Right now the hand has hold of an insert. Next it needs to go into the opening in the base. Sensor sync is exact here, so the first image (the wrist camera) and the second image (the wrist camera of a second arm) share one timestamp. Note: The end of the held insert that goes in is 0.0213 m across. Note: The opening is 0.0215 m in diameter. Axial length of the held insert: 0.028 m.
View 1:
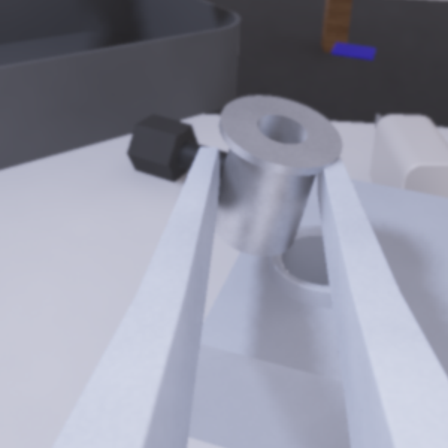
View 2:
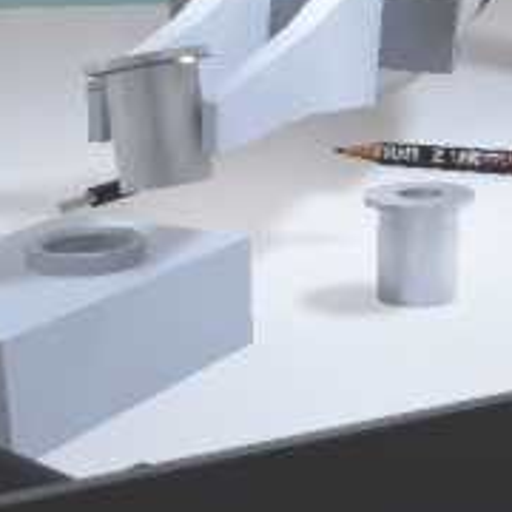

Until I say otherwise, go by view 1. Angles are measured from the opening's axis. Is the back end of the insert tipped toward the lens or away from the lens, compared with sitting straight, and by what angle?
Toward the lens, 6°
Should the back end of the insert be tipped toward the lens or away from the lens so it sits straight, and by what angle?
Away from the lens, 6°
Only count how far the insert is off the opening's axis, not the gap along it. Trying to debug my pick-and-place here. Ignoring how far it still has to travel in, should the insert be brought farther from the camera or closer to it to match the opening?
Farther
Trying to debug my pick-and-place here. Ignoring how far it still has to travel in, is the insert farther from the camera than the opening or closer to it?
Closer
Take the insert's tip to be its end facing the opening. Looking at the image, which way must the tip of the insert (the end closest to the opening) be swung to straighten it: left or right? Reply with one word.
right
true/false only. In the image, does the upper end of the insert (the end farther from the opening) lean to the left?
false
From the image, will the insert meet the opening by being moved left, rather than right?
No
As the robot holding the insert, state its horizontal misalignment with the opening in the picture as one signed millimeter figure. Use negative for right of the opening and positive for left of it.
+18.1 mm
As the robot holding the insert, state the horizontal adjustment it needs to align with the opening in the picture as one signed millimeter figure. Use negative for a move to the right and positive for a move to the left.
-18.1 mm
